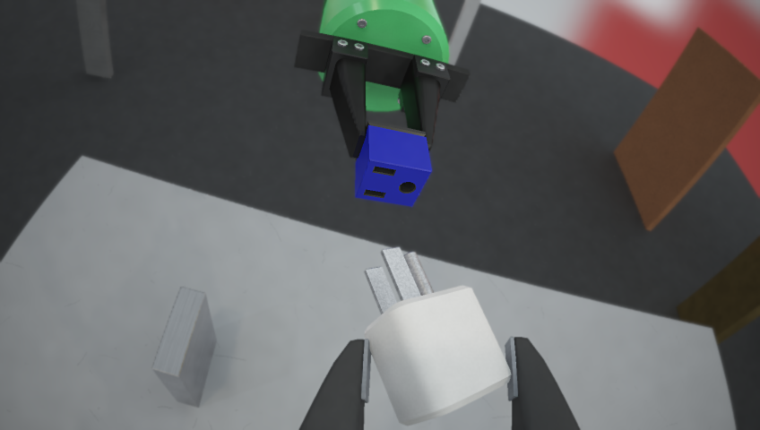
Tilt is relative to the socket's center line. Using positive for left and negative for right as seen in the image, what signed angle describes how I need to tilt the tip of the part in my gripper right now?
-18.3°
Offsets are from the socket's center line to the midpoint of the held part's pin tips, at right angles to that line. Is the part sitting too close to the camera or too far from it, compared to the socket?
Too close
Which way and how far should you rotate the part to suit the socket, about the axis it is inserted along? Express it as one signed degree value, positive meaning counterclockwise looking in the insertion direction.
+8.1°
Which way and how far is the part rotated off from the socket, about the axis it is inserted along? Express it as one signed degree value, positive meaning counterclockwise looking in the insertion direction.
-8.1°
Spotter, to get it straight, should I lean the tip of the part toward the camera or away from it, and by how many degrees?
Away from the camera, 11.4°
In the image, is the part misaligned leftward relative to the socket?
Yes
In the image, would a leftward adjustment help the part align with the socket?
No
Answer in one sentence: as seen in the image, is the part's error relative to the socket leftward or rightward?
Its error is leftward.
